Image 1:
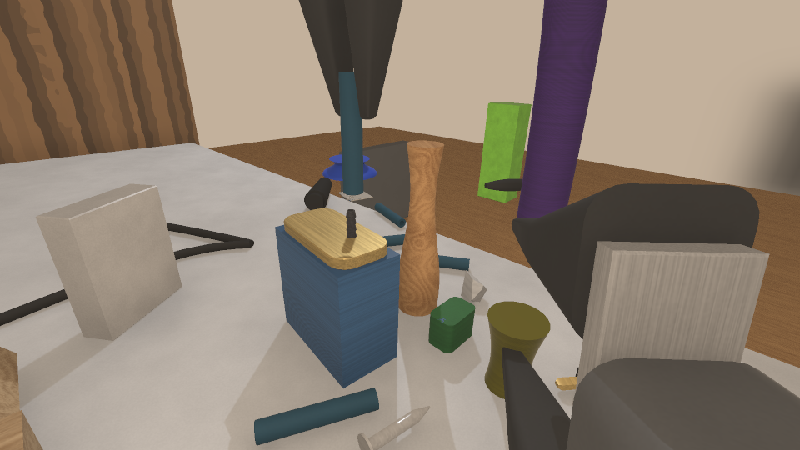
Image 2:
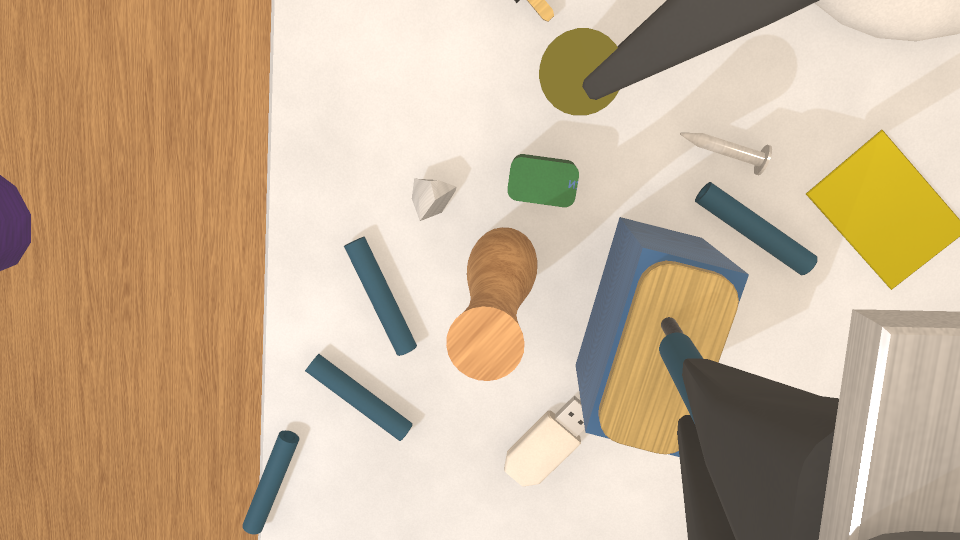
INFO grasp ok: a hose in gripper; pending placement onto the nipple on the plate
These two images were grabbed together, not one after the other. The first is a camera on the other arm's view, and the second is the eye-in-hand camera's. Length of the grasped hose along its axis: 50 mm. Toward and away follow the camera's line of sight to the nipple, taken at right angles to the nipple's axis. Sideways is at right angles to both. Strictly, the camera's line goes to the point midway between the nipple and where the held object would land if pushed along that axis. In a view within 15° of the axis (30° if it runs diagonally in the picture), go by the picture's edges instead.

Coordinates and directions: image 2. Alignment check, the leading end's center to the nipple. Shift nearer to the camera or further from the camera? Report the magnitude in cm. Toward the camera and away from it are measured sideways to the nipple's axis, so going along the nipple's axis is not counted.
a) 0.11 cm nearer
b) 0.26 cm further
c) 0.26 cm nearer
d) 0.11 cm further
d
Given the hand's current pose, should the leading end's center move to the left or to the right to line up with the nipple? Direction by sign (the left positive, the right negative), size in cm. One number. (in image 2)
-0.16
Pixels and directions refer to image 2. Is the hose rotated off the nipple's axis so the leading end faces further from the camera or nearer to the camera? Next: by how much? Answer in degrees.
0°
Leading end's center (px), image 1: (353, 192)
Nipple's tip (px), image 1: (350, 210)
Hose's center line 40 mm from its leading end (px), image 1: (350, 98)
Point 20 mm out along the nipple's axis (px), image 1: (349, 167)
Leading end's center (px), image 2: (676, 348)
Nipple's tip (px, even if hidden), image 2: (677, 338)
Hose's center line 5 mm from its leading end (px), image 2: (679, 354)
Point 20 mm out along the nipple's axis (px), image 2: (693, 364)
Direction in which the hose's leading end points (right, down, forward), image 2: [0.08, -0.23, 0.97]
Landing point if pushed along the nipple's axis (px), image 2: (670, 338)
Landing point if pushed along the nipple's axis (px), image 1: (353, 209)
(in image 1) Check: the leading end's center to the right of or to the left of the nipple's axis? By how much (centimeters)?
Right, 0.14 cm
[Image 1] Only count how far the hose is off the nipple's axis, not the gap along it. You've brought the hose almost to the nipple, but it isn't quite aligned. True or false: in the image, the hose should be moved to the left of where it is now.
True
